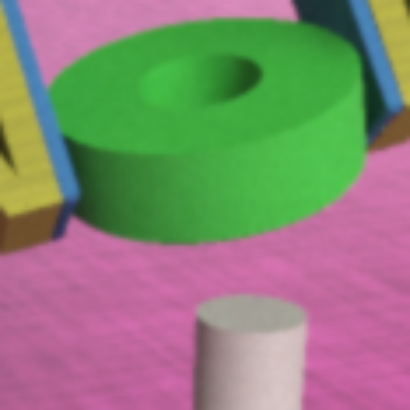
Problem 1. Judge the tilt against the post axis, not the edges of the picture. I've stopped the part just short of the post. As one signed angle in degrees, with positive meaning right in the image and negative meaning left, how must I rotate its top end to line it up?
8°
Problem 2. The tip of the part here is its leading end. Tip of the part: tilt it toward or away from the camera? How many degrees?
Toward, 13°
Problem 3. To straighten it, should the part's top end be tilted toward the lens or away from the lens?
Away from the lens, 13 degrees.
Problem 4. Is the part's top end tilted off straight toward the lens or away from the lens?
Toward the lens, 13 degrees.
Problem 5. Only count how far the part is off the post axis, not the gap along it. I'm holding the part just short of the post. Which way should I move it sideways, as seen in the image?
Right.
